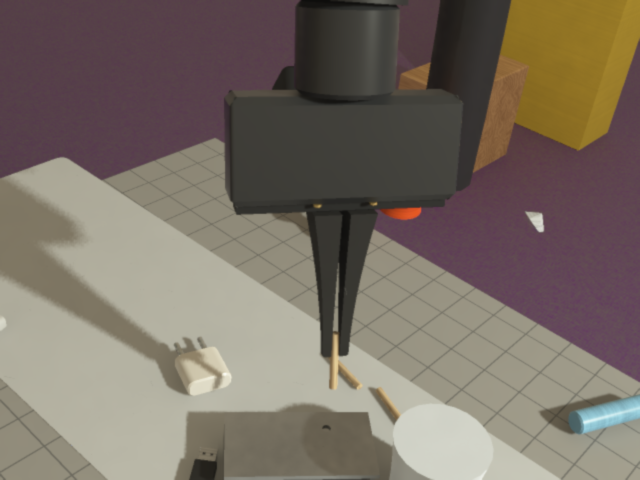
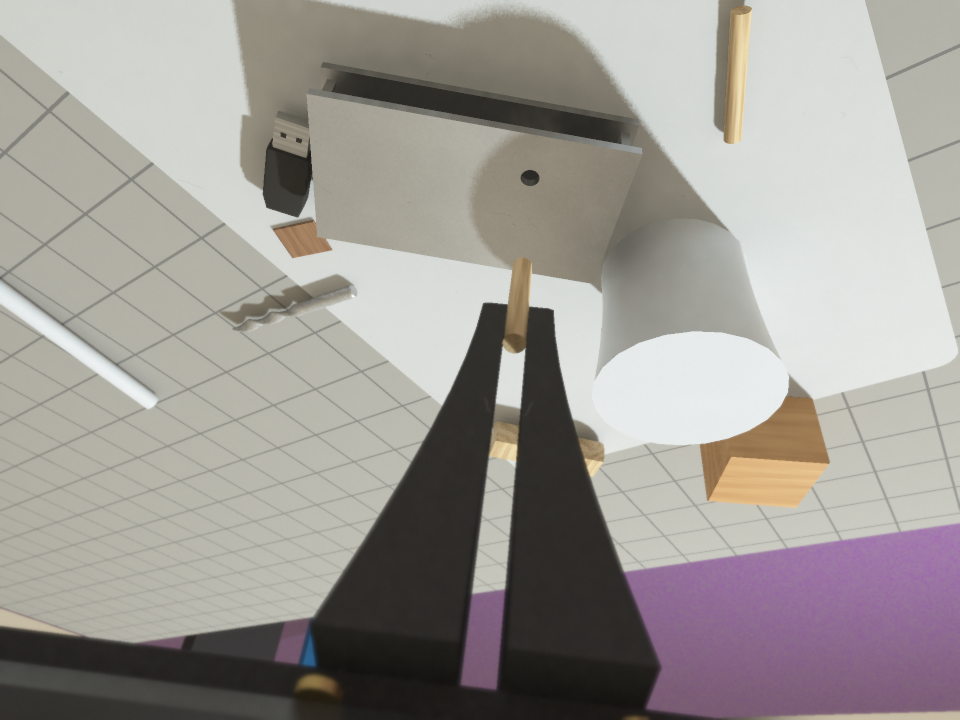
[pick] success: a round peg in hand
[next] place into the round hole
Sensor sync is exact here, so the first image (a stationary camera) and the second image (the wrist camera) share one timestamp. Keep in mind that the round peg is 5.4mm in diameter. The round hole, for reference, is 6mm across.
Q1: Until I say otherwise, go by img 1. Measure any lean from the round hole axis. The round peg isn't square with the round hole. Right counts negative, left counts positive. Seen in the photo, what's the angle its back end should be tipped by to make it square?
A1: -6°
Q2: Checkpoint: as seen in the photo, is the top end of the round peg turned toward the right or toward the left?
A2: left
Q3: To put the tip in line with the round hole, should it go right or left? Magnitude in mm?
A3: 0 mm
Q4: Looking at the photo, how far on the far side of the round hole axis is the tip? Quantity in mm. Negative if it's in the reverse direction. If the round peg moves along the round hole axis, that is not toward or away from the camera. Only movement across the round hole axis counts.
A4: -1
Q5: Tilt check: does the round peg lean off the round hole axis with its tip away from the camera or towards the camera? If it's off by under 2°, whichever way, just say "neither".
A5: towards
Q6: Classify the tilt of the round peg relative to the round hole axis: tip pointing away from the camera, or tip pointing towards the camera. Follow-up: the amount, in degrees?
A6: 15° towards
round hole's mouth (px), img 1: [326, 428]
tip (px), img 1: [333, 387]
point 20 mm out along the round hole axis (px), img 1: [329, 408]
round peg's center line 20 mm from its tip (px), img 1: [334, 360]
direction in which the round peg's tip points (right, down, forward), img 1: [-0.03, 0.94, 0.33]
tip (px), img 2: [522, 266]
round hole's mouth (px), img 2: [530, 178]
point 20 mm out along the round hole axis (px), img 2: [526, 217]
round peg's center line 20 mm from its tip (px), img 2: [518, 301]
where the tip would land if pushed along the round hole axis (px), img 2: [529, 180]
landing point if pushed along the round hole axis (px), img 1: [326, 429]
